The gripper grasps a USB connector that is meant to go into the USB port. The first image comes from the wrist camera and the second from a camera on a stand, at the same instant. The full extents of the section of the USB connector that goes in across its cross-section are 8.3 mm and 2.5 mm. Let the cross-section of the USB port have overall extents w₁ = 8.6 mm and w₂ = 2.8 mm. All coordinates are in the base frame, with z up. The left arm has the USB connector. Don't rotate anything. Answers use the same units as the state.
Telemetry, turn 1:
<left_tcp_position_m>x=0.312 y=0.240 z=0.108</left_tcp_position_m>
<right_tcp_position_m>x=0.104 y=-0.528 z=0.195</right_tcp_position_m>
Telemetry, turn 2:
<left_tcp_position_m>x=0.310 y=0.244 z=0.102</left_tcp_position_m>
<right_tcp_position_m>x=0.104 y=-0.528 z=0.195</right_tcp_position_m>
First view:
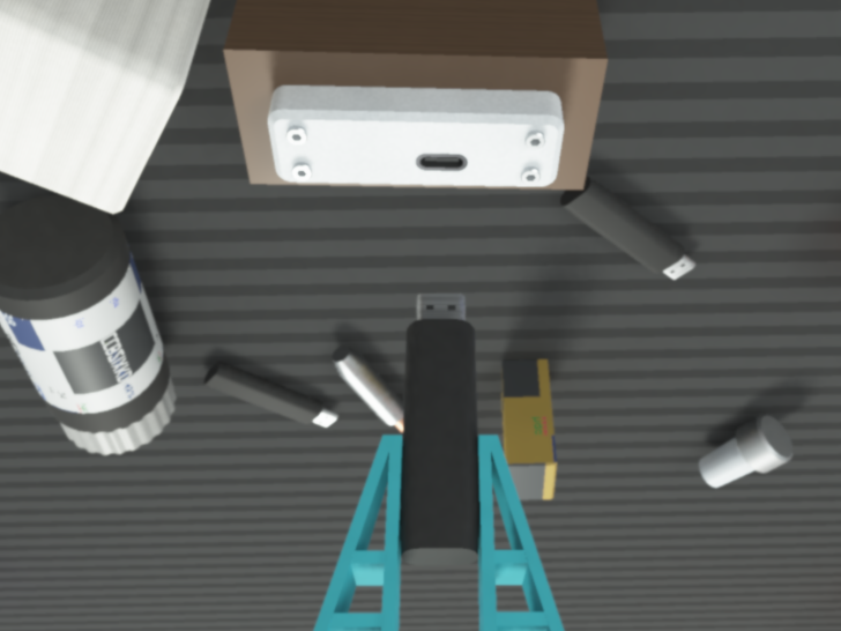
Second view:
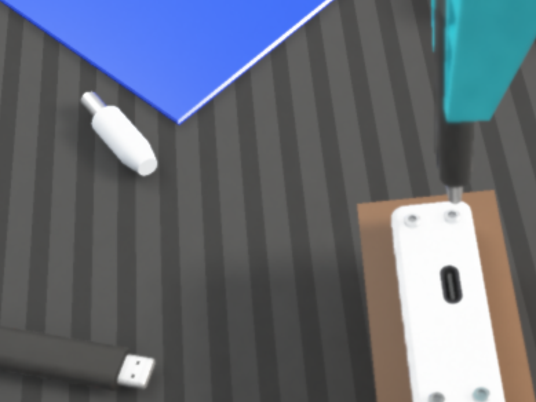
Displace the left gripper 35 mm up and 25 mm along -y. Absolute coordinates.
x=0.310 y=0.219 z=0.137
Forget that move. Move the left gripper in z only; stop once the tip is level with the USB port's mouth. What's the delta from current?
x=0.000 y=0.000 z=-0.034
